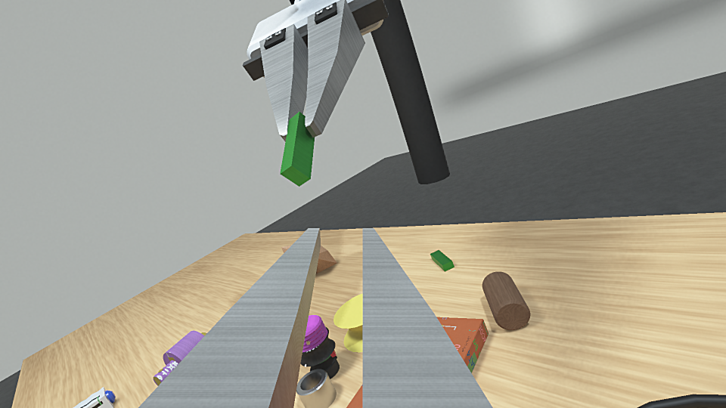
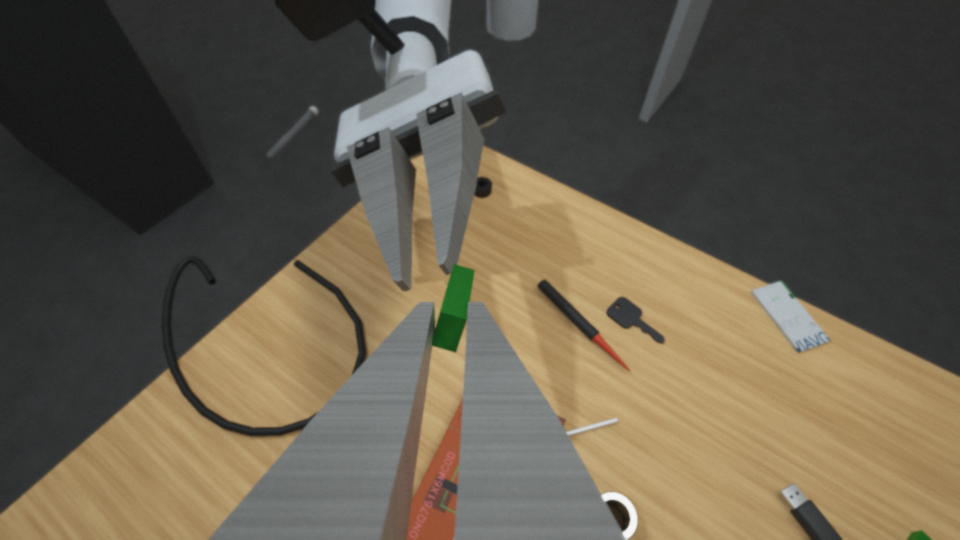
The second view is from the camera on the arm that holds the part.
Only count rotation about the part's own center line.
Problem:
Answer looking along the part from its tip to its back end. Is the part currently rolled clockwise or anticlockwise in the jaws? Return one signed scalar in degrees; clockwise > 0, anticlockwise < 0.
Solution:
-16.8
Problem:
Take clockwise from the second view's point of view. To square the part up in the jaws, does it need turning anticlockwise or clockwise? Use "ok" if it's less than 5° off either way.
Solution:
Anticlockwise
